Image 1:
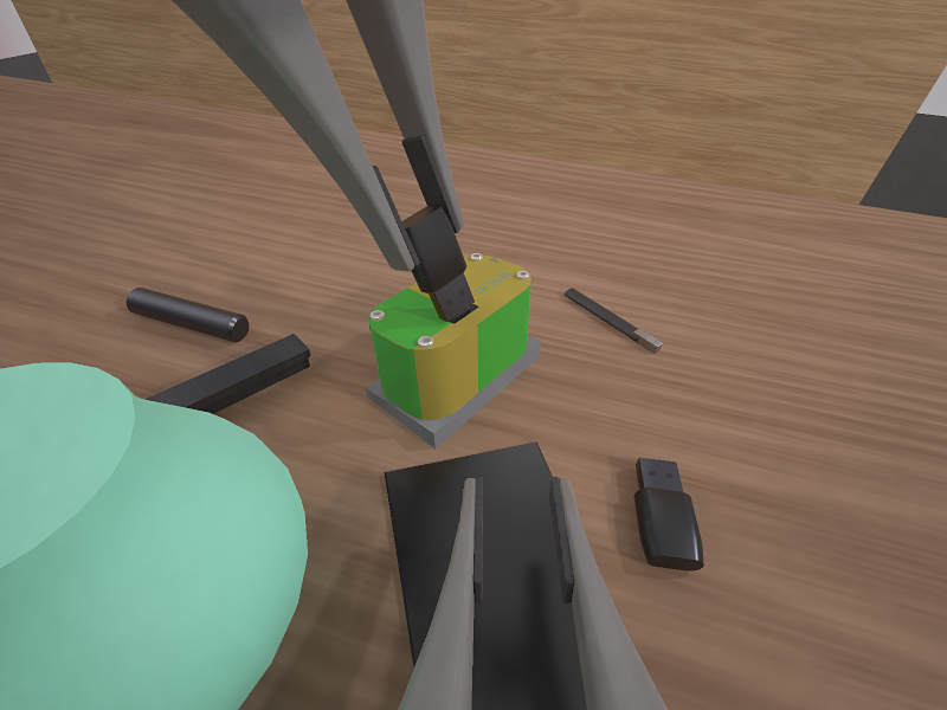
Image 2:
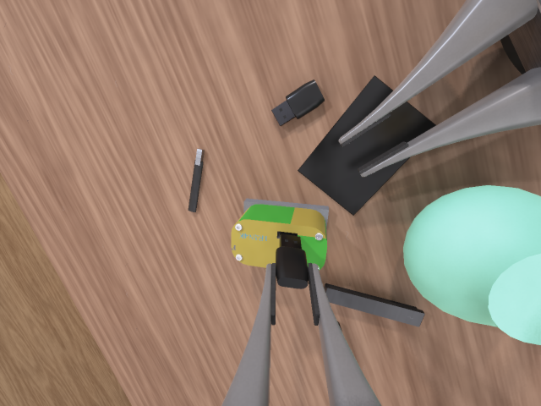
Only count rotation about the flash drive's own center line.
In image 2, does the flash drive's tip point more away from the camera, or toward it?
away
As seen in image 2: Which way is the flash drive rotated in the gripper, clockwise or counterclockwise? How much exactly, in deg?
12° clockwise
